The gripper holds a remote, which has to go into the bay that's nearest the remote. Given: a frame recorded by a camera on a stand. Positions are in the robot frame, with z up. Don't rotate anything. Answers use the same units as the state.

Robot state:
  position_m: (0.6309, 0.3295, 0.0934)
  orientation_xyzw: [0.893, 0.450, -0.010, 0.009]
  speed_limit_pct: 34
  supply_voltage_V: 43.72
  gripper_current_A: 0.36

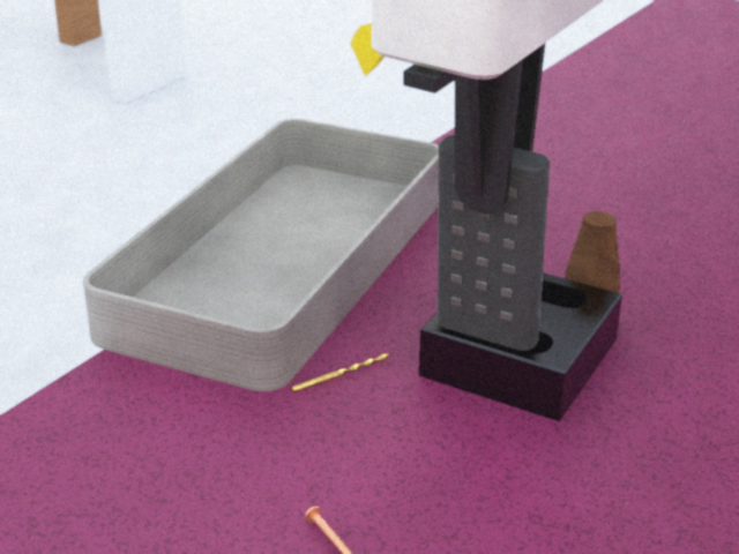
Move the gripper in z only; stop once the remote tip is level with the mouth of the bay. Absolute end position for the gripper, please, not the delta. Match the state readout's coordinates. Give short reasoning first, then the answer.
Now at (0.6309, 0.3295, 0.0934)
Move by (0.0000, 0.0000, -0.0012)
x: 0.6309 + 0.0000 = 0.6309
y: 0.3295 + 0.0000 = 0.3295
z: 0.0934 - 0.0012 = 0.0922
Final answer: (0.6309, 0.3295, 0.0922)
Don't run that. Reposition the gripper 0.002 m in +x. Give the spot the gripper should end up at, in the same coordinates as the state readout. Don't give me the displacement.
(0.6329, 0.3295, 0.0934)
